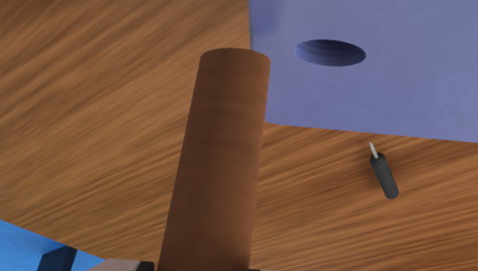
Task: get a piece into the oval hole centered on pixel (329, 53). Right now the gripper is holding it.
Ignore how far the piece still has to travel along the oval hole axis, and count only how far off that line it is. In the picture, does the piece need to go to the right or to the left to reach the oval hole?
It needs to go to the right.
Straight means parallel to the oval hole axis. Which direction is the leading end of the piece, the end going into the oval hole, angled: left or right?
left
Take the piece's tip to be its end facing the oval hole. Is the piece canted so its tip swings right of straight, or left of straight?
Left
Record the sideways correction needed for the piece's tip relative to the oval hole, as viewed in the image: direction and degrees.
Right, 2°
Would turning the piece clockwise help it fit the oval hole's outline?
Yes.
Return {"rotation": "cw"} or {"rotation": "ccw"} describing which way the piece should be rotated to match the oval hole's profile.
{"rotation": "cw"}
